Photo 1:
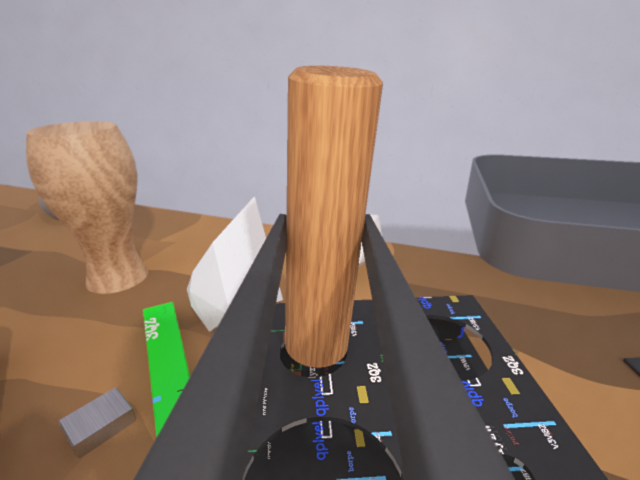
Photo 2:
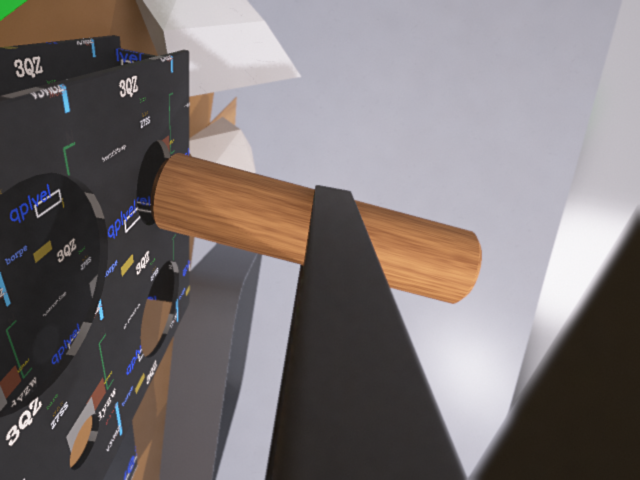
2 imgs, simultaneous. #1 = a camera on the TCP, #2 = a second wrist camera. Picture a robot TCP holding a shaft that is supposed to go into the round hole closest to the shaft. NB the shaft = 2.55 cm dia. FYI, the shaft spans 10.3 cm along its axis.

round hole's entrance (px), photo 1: (313, 351)
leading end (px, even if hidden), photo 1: (316, 345)
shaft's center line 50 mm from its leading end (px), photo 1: (323, 241)
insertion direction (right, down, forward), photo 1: [0.00, 0.89, 0.46]
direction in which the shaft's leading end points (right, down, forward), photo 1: [-0.06, 0.85, 0.52]
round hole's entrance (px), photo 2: (155, 183)
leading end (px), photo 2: (166, 189)
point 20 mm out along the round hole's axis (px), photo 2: (217, 194)
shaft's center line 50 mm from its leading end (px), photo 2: (313, 228)
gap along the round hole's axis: 3.6 mm
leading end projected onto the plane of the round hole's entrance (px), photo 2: (155, 187)
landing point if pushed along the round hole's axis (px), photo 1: (316, 352)
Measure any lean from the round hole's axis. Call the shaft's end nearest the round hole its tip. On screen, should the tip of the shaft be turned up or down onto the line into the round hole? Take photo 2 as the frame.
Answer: down
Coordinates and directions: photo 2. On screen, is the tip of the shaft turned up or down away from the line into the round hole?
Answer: up
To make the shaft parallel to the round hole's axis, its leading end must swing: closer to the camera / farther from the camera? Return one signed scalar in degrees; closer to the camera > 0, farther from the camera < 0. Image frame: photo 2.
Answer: 2
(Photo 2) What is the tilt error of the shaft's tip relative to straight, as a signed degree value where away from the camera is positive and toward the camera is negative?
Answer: +2°
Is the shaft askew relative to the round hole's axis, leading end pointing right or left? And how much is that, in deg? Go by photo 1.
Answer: left, 3°
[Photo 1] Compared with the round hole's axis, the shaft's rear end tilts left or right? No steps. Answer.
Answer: right
